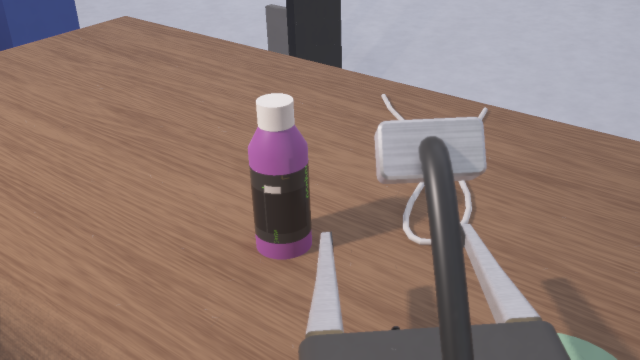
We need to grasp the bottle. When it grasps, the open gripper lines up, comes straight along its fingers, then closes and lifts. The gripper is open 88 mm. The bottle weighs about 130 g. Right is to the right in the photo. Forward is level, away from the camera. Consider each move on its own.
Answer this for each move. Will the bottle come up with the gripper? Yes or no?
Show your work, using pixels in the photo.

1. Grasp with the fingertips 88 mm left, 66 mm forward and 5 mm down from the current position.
Open fingertips: [216, 199] and [330, 192]
Their height above the table: 58 mm
Way in: clear.
The fingers overlap it by 3 mm from their tips.
They meet a corner or a slope.
That's too steep for friction to hold.
Answer: No

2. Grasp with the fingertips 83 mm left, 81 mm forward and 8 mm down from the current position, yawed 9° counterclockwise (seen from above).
Open fingertips: [226, 196] and [335, 182]
Their height above the table: 55 mm
Way in: clear.
The fingers overlap it by 18 mm from their tips.
Width at the pads: 44 mm
Once gripped, the pads press on it about 15° from head-on.
Weight: about 130 g
Center of mass: [280, 185]
The pads can hold that.
Answer: Yes

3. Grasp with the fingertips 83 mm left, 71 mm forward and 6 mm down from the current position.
Open fingertips: [223, 197] and [336, 191]
Their height above the table: 56 mm
Way in: clear.
The fingers overlap it by 8 mm from their tips.
They meet a corner or a slope.
That's too steep for friction to hold.
Answer: No

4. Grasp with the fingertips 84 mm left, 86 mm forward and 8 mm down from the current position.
Open fingertips: [225, 189] and [335, 183]
Their height above the table: 54 mm
Way in: clear.
The fingers overlap it by 24 mm from their tips.
Width at the pads: 46 mm
Once gripped, the pads press on it head-on.
Weight: about 130 g
Center of mass: [280, 185]
The pads can hold that.
Answer: Yes

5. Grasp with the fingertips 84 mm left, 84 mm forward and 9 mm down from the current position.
Open fingertips: [225, 191] and [335, 185]
Their height above the table: 54 mm
Way in: clear.
The fingers overlap it by 21 mm from their tips.
Width at the pads: 45 mm
Once gripped, the pads press on it about 5° from head-on.
Weight: about 130 g
Center of mass: [280, 185]
The pads can hold that.
Answer: Yes

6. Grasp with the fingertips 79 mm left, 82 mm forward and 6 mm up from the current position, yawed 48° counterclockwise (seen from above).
Open fingertips: [247, 196] and [320, 153]
Their height above the table: 68 mm
Way in: clear.
The fingers overlap it by 17 mm from their tips.
Width at the pads: 43 mm
Once gripped, the pads press on it about 15° from head-on.
Weight: about 130 g
Center of mass: [280, 185]
The pads can hold that.
Answer: Yes

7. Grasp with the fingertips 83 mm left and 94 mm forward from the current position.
Open fingertips: [226, 176] and [335, 170]
Their height above the table: 62 mm
Way in: clear.
The fingers overlap it by 32 mm from their tips.
Width at the pads: 45 mm
Once gripped, the pads press on it head-on.
Weight: about 130 g
Center of mass: [280, 185]
The pads can hold that.
Answer: Yes
